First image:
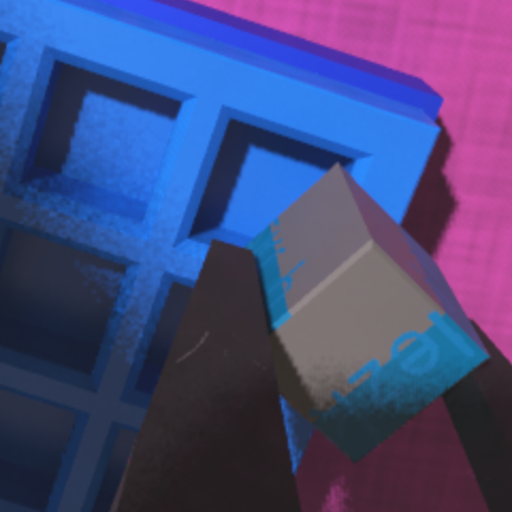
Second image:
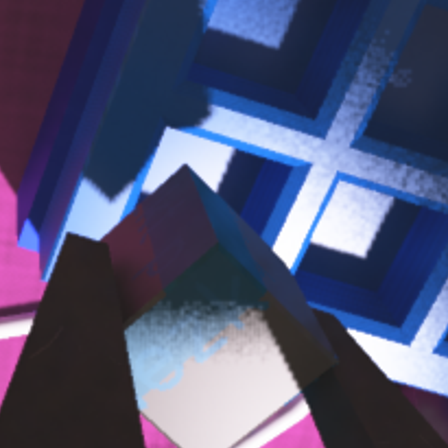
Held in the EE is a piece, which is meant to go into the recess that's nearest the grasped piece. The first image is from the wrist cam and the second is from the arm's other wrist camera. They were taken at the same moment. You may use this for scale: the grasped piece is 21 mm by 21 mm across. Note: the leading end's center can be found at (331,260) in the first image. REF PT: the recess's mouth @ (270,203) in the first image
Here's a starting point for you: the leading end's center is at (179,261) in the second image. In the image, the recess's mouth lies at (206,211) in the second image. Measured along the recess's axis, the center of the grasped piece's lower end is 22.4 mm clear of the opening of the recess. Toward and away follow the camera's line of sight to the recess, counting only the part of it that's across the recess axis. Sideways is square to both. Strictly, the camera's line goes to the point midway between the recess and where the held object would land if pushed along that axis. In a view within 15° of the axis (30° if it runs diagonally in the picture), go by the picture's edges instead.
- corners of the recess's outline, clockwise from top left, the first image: (230,120), (357,162), (309,282), (187,242)
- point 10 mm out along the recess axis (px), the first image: (273,220)
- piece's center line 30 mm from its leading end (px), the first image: (363,357)
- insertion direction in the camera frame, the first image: [0.07, -0.31, 0.95]
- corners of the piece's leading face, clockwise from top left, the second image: (79,261), (184,166), (279,262), (174,350)
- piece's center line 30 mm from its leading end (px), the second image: (210,361)
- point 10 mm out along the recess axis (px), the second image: (217,238)
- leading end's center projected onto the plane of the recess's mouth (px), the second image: (158,199)
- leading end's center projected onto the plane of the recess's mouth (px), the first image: (318,216)
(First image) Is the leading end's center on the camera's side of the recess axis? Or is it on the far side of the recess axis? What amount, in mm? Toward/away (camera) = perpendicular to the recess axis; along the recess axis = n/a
far side, 4 mm
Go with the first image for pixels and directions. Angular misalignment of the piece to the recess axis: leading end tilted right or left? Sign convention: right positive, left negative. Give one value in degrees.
-0.9
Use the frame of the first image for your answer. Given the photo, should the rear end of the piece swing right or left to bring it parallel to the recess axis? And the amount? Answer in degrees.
left, 0.9°
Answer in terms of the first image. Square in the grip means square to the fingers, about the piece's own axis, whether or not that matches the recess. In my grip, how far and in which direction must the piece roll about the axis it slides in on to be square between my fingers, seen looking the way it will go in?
26.8° counterclockwise
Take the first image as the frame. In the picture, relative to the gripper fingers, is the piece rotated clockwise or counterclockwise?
It's rotated clockwise.
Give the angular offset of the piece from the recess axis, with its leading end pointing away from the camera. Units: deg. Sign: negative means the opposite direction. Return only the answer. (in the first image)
-4.0
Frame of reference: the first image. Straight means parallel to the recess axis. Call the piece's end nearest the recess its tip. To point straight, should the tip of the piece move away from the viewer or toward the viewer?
away
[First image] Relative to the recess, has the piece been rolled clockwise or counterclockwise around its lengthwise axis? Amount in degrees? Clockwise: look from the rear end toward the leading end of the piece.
clockwise, 26.8°
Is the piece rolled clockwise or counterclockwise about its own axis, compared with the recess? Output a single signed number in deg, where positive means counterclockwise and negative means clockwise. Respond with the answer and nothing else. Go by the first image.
-26.8
